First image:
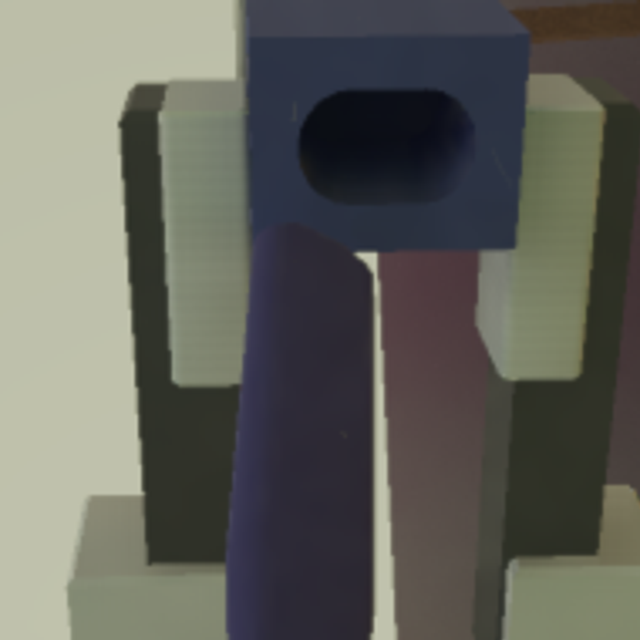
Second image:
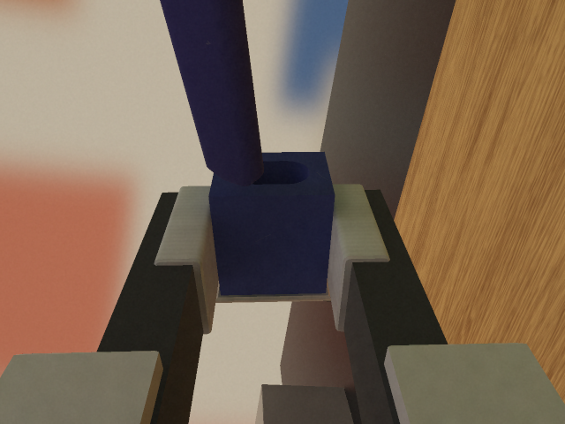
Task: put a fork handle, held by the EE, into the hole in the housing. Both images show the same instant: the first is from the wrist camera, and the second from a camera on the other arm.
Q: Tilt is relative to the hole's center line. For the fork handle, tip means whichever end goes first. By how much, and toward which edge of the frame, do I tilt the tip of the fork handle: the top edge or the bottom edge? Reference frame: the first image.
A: 16° toward the bottom edge
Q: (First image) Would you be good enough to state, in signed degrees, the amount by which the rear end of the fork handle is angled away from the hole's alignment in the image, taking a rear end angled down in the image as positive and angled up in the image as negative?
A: +16°
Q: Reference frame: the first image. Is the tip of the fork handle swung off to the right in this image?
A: Yes.
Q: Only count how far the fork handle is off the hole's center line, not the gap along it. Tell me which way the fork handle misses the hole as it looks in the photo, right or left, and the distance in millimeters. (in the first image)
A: Left, 8.7 millimeters
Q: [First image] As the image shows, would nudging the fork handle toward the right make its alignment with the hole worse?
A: No
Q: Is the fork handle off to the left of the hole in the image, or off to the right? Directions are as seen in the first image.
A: It's off to the left.
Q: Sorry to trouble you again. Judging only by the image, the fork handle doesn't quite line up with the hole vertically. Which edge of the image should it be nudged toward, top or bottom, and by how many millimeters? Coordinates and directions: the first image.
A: Top, 10.2 mm
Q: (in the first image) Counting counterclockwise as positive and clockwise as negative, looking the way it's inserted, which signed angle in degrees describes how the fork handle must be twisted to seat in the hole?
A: 28°
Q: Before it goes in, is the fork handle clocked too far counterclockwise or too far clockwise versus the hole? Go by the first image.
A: clockwise
